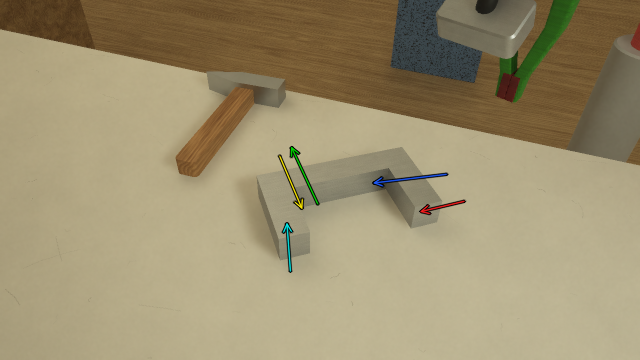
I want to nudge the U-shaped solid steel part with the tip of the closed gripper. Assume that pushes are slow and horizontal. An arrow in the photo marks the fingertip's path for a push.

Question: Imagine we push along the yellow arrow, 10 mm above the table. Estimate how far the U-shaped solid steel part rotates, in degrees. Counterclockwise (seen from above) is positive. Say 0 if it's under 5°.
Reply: 26

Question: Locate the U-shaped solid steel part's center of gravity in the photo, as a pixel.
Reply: (342, 191)
